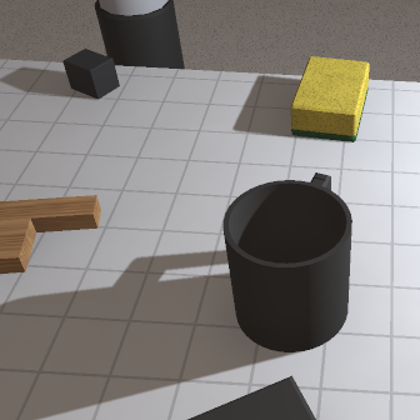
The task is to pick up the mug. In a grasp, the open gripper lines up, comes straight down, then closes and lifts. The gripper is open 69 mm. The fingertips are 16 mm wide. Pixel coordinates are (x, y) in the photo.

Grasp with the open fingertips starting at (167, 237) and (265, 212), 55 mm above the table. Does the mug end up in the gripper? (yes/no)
no
